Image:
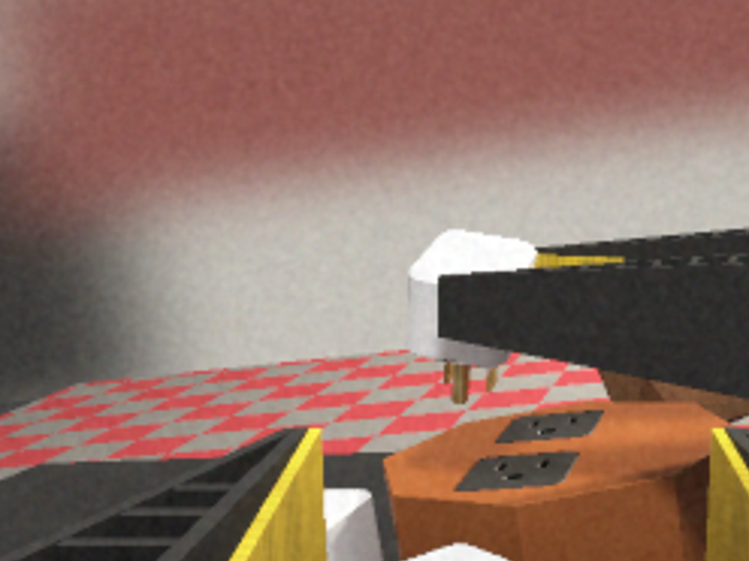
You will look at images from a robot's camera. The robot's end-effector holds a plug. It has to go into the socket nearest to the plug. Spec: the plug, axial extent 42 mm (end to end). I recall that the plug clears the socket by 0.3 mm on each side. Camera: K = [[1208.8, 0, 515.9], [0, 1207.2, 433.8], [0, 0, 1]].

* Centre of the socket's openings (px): [518, 470]
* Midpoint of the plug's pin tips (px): [465, 392]
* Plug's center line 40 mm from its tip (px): [474, 262]
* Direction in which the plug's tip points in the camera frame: [-0.08, 0.87, 0.49]
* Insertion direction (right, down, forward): [0.14, 0.96, 0.24]
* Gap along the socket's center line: 22.7 mm
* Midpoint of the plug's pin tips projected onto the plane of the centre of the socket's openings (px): [476, 467]

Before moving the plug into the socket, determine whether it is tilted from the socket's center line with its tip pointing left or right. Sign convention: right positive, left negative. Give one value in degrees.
-12

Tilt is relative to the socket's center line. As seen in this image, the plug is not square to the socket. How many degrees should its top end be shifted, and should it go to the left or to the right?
12 degrees, to the left

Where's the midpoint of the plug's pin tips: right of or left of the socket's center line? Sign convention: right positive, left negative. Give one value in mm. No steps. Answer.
-11.8

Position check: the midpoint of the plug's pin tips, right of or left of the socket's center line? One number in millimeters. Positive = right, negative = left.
-11.8

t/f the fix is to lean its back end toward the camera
false

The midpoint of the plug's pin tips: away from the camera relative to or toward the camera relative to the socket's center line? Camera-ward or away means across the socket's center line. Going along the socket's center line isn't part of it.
Away
